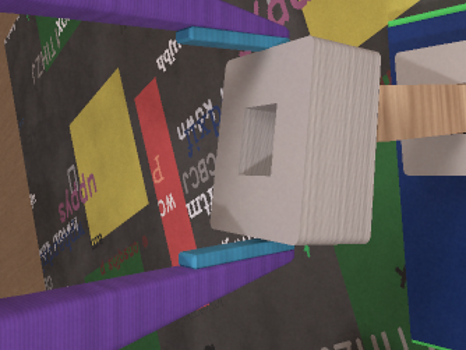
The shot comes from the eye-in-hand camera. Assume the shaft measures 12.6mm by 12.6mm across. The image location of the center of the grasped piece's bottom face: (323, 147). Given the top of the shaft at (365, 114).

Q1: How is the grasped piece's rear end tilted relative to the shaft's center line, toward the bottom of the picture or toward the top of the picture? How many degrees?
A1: 10° up
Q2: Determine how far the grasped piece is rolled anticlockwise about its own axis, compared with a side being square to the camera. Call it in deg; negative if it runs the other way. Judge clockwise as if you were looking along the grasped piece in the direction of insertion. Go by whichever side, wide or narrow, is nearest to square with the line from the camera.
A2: 4
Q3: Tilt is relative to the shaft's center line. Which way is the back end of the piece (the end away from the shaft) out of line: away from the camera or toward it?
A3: Away from the camera
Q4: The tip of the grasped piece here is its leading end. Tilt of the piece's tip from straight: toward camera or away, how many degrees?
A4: Toward, 7°
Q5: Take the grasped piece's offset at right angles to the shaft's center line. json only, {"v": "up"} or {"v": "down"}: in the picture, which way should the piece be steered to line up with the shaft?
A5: {"v": "up"}
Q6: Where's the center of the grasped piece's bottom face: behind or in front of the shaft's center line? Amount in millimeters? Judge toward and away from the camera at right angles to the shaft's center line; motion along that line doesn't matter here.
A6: 3.0 mm in front
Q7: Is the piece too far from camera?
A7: No
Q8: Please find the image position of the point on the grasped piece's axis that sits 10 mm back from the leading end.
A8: (280, 142)
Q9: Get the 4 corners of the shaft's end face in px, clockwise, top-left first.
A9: (344, 90), (383, 85), (387, 141), (348, 143)
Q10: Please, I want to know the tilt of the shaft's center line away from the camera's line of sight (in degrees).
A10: 45
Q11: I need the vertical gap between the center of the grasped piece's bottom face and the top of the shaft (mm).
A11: 15.9
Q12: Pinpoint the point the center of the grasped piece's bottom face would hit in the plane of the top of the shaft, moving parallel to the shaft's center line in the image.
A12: (377, 141)
